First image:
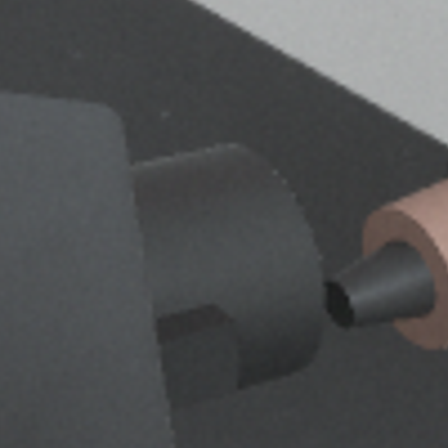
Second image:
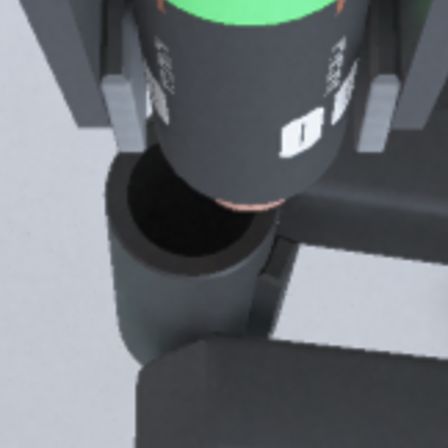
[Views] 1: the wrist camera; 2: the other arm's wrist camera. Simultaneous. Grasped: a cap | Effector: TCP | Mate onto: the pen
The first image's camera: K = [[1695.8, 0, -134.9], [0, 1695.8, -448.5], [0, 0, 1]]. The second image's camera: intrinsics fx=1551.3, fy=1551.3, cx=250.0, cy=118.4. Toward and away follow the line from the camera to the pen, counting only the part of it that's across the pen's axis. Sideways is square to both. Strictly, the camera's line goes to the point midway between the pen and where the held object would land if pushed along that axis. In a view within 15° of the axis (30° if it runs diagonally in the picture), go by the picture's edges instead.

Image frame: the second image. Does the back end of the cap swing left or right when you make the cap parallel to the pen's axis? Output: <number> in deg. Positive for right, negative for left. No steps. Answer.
+3
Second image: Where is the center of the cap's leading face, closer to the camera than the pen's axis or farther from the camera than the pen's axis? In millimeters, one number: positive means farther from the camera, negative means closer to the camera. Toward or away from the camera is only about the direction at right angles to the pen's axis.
-0.3
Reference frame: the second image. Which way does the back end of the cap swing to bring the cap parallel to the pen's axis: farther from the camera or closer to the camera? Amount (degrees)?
3° farther
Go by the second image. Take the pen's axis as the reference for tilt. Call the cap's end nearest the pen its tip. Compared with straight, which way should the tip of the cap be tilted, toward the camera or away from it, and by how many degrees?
Toward the camera, 3°
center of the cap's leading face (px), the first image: [258, 256]
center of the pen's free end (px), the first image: [337, 304]
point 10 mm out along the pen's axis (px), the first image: [220, 348]
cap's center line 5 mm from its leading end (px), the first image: [198, 271]
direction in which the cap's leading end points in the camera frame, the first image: [0.92, -0.04, 0.40]
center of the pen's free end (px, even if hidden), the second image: [250, 175]
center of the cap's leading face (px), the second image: [193, 193]
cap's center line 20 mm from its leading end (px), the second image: [189, 258]
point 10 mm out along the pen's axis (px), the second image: [250, 207]
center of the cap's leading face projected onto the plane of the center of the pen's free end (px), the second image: [191, 183]
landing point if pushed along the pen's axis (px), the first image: [295, 243]
